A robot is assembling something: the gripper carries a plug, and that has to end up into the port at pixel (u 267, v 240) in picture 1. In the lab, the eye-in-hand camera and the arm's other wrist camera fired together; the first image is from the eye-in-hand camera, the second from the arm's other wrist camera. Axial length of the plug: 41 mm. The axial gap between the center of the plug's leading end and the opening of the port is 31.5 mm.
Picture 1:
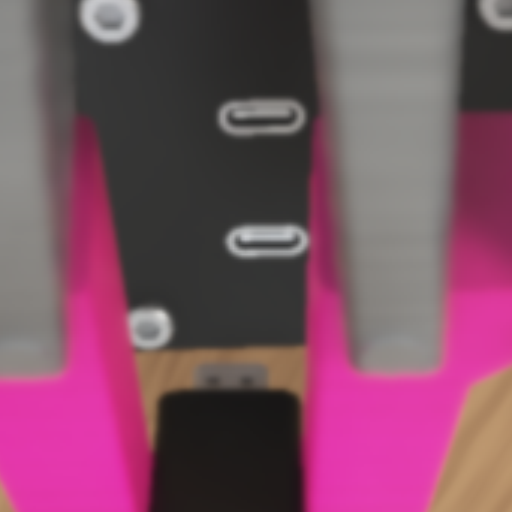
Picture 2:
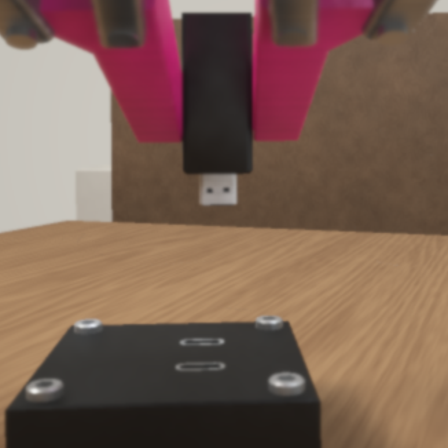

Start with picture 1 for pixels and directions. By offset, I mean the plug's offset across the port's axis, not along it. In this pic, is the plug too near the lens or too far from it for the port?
Too near

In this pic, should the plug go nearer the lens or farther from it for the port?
Farther

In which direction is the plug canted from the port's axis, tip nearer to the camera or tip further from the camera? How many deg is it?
3 deg further

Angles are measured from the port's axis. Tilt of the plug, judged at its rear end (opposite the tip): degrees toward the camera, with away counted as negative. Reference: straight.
3°

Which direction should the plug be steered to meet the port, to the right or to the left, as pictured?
It should be steered to the right.

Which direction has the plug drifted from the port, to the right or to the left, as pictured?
It has drifted to the left.

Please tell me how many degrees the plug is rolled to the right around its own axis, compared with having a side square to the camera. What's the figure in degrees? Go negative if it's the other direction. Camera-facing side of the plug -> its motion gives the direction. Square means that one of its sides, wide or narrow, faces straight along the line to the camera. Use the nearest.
-3
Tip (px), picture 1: [230, 371]
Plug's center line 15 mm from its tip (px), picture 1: [228, 460]
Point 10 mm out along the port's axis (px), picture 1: [267, 290]
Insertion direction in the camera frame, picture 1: [-0.02, -0.74, 0.67]
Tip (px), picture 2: [218, 204]
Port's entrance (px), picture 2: [202, 342]
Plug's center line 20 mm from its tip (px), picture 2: [217, 113]
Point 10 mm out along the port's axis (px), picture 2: [201, 297]
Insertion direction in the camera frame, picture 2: [0.01, 1.00, 0.00]
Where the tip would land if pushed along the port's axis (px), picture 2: [219, 348]
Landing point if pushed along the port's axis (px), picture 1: [234, 204]
